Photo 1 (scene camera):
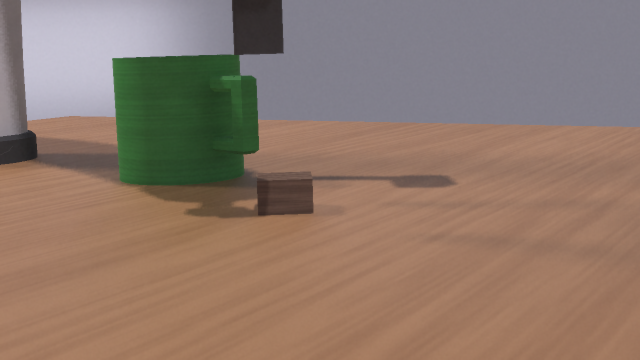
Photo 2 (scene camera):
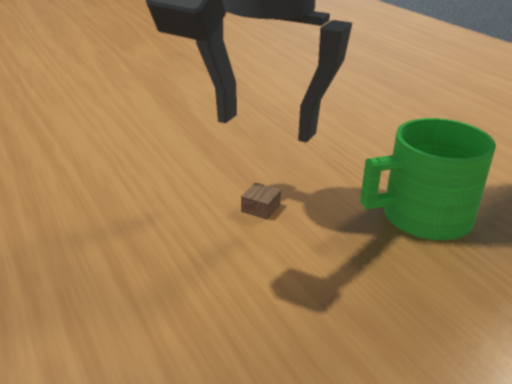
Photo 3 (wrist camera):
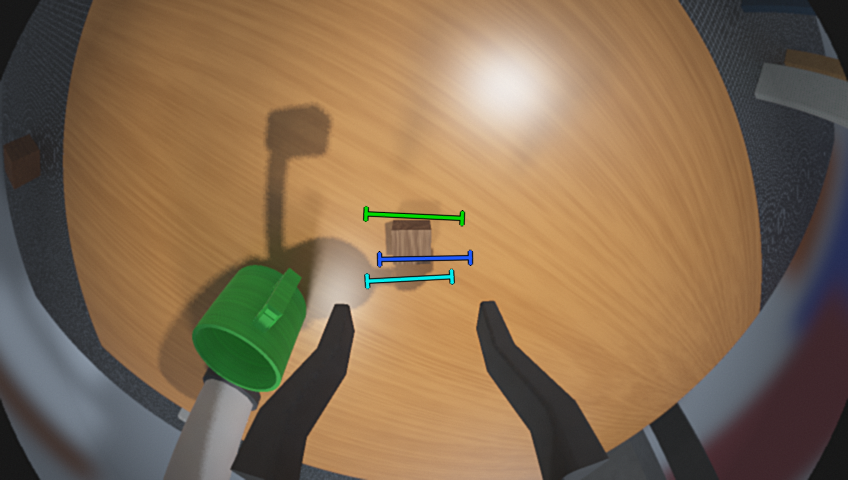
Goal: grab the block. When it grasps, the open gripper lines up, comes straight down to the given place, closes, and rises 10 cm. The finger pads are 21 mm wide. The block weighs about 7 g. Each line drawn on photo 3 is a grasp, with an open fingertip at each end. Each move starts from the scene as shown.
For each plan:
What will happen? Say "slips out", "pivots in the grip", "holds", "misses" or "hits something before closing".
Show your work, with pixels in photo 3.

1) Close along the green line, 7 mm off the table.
Open fingertips: [366, 213] and [462, 218]
Way in: clear.
The fingers overlap it by 10 mm from their tips.
Width at the pads: 25 mm
Once gripped, the pads press on it head-on.
Weight: about 7 g
Center of mass: [411, 242], 12 mm horizontally from the middle of where it's gripped
The pads can hold that.
Answer: holds

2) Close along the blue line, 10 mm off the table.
Open fingertips: [379, 259] and [470, 257]
Way in: clear.
The fingers overlap it by 7 mm from their tips.
Width at the pads: 26 mm
Once gripped, the pads press on it head-on.
Weight: about 7 g
Center of mass: [411, 242], 9 mm horizontally from the middle of where it's gripped
The pads can hold that.
Answer: holds
